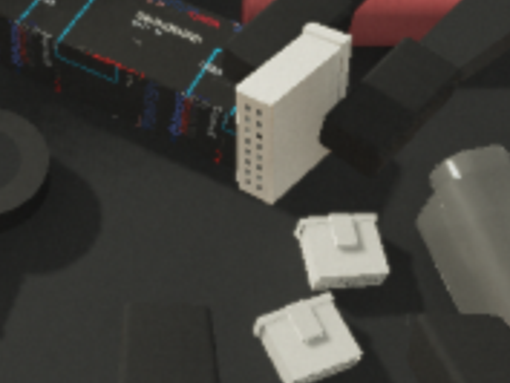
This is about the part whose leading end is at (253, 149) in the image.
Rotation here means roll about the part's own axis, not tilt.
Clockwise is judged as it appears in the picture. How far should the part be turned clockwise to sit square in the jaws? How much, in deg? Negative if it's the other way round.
15
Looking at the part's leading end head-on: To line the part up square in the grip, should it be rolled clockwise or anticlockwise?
Clockwise
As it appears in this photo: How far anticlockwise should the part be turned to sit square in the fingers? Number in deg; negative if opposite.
-15
